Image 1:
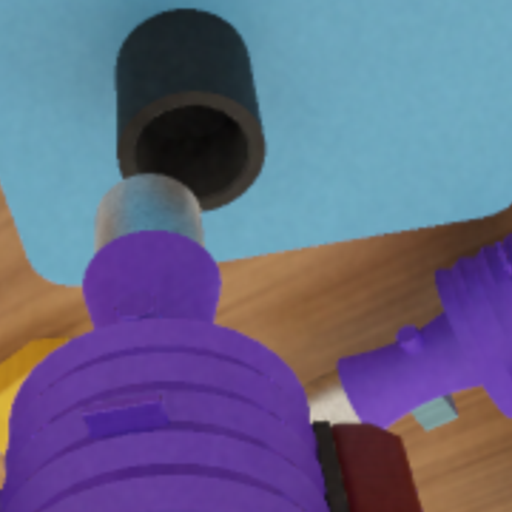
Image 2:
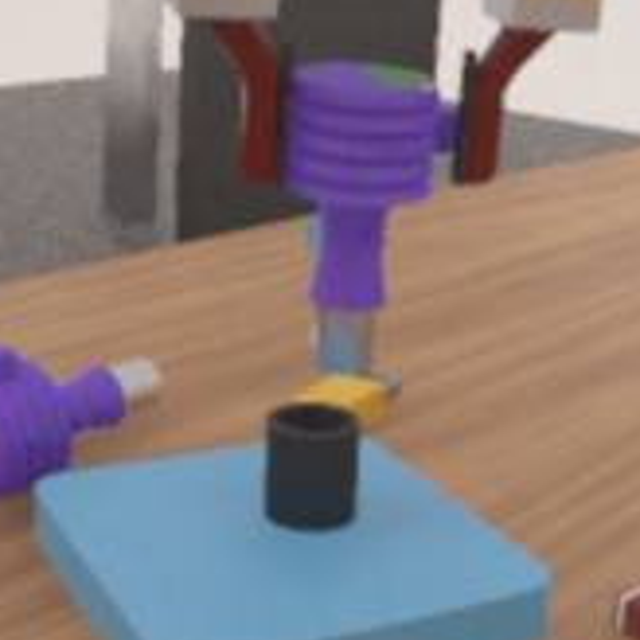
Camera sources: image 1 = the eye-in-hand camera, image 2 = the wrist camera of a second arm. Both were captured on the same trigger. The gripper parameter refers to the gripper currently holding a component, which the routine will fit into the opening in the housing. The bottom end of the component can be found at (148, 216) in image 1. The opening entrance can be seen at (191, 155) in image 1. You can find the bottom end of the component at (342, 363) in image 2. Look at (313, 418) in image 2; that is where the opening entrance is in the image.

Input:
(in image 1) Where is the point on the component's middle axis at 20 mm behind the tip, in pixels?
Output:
(153, 325)

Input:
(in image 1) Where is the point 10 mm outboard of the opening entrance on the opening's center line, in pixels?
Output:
(196, 205)

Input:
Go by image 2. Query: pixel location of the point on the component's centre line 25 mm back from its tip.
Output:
(352, 239)

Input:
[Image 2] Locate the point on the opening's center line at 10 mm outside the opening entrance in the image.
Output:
(315, 369)

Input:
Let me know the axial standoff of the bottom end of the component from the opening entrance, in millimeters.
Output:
10.5

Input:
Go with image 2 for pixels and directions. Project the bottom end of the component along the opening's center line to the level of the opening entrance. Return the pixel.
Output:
(340, 414)

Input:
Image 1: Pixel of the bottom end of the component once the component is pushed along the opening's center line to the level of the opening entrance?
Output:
(145, 163)

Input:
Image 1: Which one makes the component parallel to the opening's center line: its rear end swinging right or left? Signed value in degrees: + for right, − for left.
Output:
0

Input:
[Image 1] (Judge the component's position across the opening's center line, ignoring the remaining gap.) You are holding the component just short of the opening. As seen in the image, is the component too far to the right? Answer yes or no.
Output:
No

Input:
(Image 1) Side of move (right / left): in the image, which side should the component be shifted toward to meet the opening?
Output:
Right

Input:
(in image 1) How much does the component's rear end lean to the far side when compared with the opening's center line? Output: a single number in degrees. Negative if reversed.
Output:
-5

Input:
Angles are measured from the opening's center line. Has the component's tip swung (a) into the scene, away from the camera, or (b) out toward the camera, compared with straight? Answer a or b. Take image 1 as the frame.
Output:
a

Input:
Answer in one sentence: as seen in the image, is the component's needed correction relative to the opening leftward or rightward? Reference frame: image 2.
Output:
Its needed correction is leftward.

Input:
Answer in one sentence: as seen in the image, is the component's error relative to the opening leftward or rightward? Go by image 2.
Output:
Its error is rightward.
